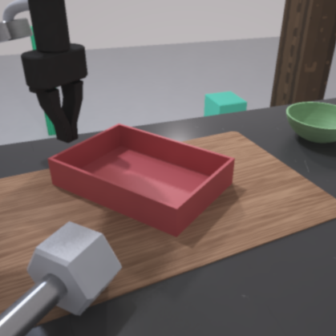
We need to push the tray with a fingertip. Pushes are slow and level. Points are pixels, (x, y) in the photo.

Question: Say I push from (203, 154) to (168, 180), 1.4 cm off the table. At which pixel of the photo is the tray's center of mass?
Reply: (143, 176)

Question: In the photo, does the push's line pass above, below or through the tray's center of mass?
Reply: Below it

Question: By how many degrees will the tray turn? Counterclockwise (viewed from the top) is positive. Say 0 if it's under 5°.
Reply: -21
